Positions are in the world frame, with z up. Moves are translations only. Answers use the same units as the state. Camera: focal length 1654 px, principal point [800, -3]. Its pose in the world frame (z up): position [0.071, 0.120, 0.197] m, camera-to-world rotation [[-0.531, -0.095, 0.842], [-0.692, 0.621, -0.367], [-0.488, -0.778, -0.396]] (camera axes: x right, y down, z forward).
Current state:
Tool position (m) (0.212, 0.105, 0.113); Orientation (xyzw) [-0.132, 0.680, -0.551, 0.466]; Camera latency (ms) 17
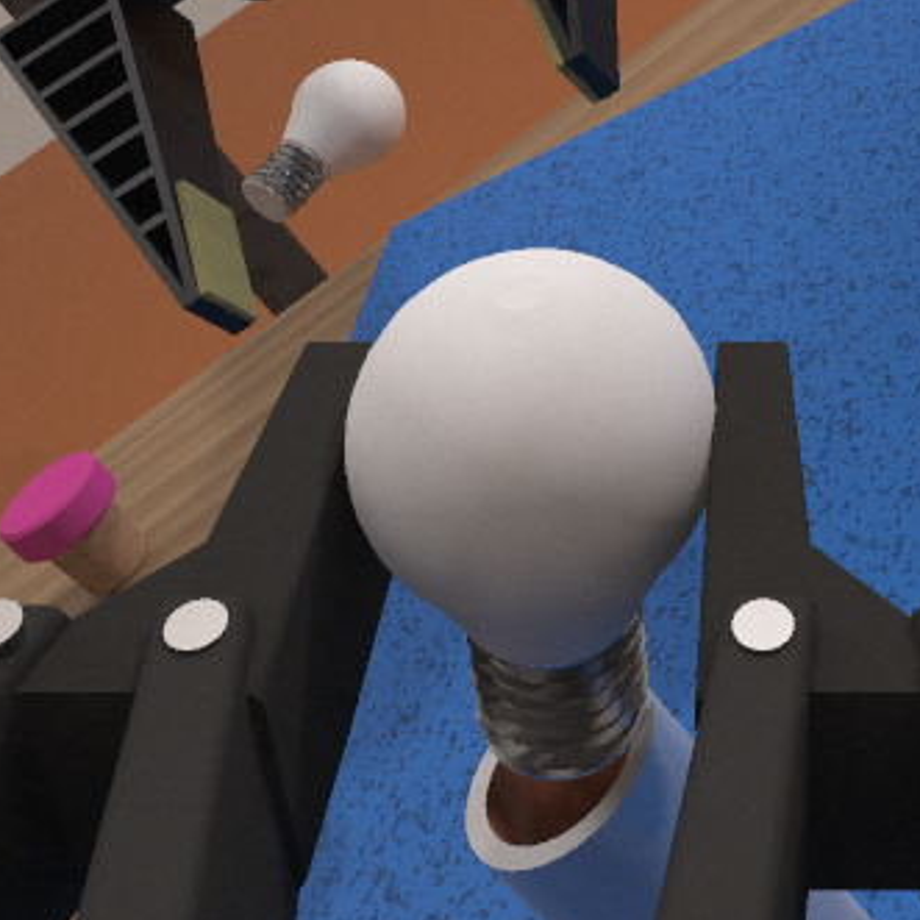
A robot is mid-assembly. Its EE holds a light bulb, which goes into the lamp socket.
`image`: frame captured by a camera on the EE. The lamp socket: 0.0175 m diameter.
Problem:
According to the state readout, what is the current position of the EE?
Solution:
(0.212, 0.105, 0.113)
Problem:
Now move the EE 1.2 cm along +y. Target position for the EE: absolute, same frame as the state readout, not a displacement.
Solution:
(0.212, 0.117, 0.113)
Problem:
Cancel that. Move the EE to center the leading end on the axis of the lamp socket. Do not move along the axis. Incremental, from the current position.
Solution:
(0.002, 0.004, 0.000)
